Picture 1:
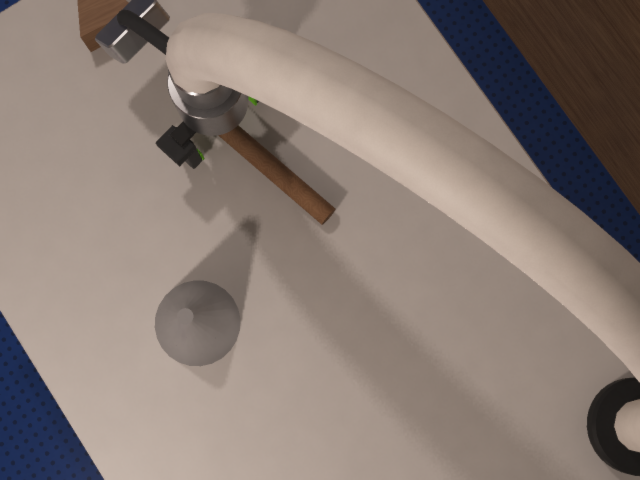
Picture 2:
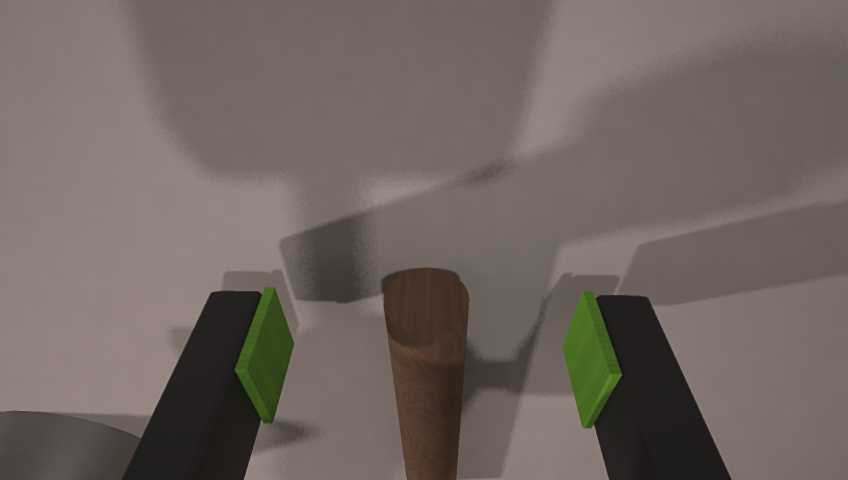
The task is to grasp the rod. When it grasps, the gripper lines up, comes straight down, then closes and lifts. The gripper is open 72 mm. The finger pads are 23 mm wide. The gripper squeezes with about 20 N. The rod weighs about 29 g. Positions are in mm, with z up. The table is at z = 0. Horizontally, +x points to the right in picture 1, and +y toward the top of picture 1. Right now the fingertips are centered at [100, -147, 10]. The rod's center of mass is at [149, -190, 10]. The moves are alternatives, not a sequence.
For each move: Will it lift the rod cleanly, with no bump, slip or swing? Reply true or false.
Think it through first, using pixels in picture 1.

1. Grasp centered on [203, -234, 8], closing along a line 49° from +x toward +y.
Open fingertips: [302, 240] and [351, 184]
Their height above the table: 8 mm
Way in: clear.
The fingers overlap it by 12 mm from their tips.
Width at the pads: 20 mm
Once gripped, the pads press on it head-on.
Weight: about 29 g
Center of mass: [271, 167], 68 mm horizontally from the middle of where it's gripped
The pads can hold that.
Answer: true

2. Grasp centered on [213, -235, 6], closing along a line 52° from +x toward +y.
Open fingertips: [314, 243] and [359, 185]
Their height above the table: 6 mm
Way in: clear.
The fingers overlap it by 14 mm from their tips.
Width at the pads: 20 mm
Once gripped, the pads press on it head-on.
Weight: about 29 g
Center of mass: [271, 167], 72 mm horizontally from the middle of where it's gripped
The pads can hold that.
Answer: true

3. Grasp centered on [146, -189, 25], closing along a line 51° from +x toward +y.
Open fingertips: [243, 192] and [290, 134]
Their height above the table: 25 mm
Way in: clear.
Between the pads: nothing. They close 4 mm short of it.
Answer: false

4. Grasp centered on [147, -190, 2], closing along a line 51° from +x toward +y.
Open fingertips: [246, 197] and [292, 141]
Their height above the table: 2 mm
Way in: clear.
The fingers overlap it by 18 mm from their tips.
Width at the pads: 20 mm
Once gripped, the pads press on it head-on.
Weight: about 29 g
Center of mass: [271, 167], 2 mm horizontally from the middle of where it's gripped
The pads can hold that.
Answer: true

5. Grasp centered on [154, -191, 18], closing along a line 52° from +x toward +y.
Open fingertips: [252, 195] and [298, 138]
Their height above the table: 18 mm
Way in: clear.
The fingers overlap it by 3 mm from their tips.
They meet a corner or a slope.
That's too steep for friction to hold.
Answer: false

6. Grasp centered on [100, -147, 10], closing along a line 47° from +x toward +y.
Open fingertips: [196, 150] and [246, 98]
Their height above the table: 10 mm
Way in: clear.
The fingers overlap it by 11 mm from their tips.
Width at the pads: 20 mm
Once gripped, the pads press on it head-on.
Weight: about 29 g
Center of mass: [271, 167], 66 mm horizontally from the middle of where it's gripped
The pads can hold that.
Answer: true

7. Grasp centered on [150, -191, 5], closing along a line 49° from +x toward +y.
Open fingertips: [247, 197] and [296, 143]
Their height above the table: 5 mm
Way in: clear.
The fingers overlap it by 15 mm from their tips.
Width at the pads: 20 mm
Once gripped, the pads press on it head-on.
Weight: about 29 g
Center of mass: [271, 167], 1 mm horizontally from the middle of where it's gripped
The pads can hold that.
Answer: true

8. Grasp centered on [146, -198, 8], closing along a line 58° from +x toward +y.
Open fingertips: [248, 207] and [287, 145]
Their height above the table: 8 mm
Way in: clear.
The fingers overlap it by 13 mm from their tips.
Width at the pads: 22 mm
Once gripped, the pads press on it head-on.
Weight: about 29 g
Center of mass: [271, 167], 1 mm horizontally from the middle of where it's gripped
The pads can hold that.
Answer: true
